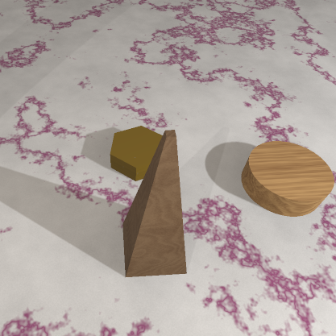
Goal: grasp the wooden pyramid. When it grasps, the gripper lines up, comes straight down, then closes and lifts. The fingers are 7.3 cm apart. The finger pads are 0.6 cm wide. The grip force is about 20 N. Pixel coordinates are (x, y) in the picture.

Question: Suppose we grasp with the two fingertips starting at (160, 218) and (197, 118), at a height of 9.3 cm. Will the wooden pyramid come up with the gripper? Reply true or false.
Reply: false
